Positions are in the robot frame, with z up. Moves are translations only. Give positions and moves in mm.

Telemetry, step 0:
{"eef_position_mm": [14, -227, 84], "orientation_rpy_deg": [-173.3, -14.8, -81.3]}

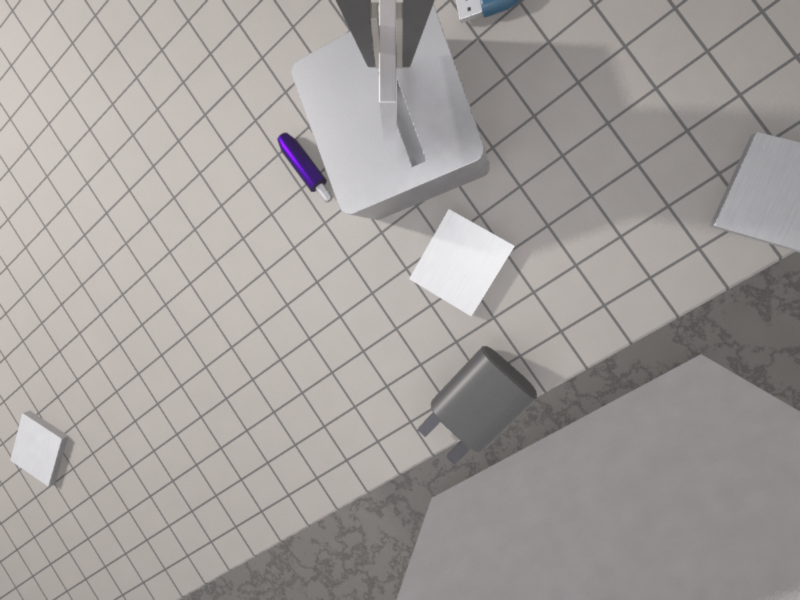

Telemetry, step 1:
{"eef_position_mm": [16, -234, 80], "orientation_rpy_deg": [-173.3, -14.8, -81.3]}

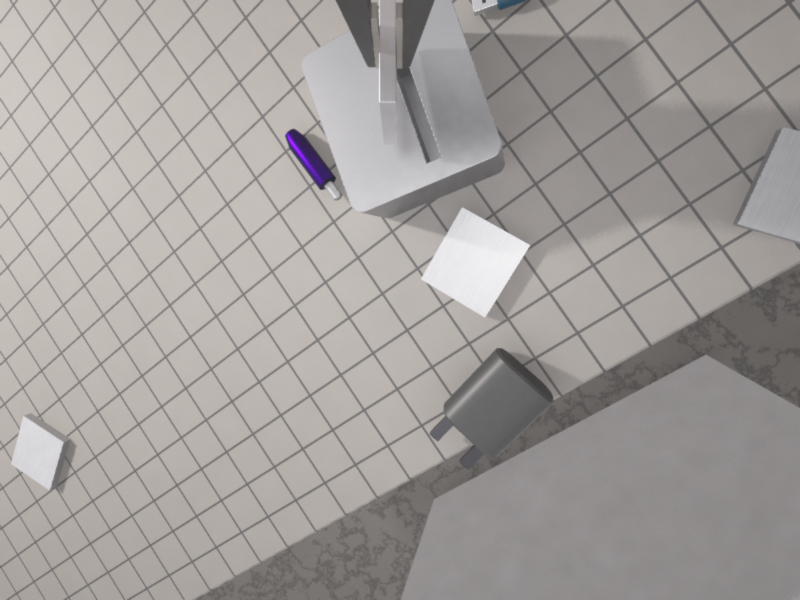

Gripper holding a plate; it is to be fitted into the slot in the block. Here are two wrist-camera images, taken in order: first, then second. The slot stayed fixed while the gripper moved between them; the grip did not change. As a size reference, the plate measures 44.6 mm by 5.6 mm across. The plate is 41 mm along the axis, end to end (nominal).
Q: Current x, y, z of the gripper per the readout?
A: [16, -234, 80]

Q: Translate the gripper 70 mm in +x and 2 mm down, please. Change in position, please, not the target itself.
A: [70, 0, -2]
